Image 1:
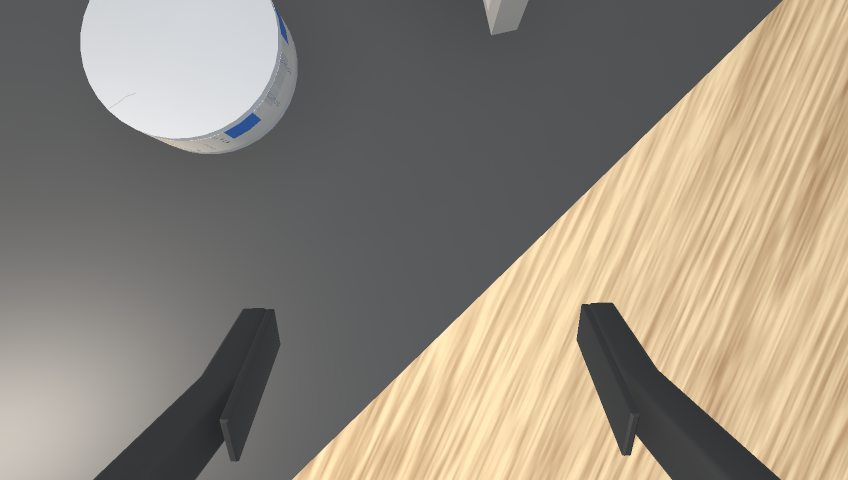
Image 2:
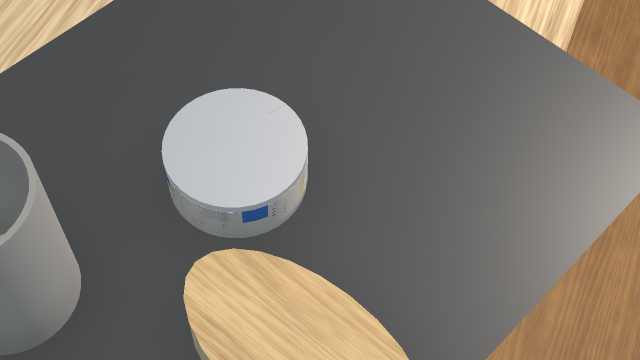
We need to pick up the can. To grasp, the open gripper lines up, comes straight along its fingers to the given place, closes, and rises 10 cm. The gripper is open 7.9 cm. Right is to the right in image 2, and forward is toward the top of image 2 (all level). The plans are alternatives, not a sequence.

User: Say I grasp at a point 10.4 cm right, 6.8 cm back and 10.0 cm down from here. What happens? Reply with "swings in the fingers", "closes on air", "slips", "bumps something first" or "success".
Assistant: slips

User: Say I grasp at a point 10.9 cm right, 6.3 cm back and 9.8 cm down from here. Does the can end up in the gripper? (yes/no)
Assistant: no

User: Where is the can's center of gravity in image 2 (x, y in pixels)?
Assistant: (236, 162)

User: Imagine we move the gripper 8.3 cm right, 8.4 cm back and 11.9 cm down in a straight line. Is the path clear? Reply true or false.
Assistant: false
